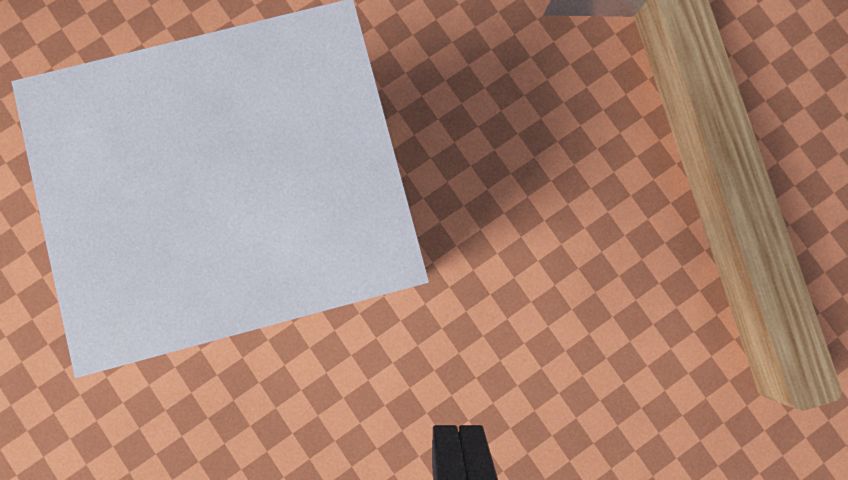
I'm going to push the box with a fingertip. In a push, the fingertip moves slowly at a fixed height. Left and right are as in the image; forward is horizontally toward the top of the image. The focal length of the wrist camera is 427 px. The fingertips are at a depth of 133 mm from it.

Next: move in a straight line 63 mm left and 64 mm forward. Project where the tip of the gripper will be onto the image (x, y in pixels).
(259, 237)

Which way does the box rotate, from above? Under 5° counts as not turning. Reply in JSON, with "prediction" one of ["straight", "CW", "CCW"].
{"prediction": "straight"}
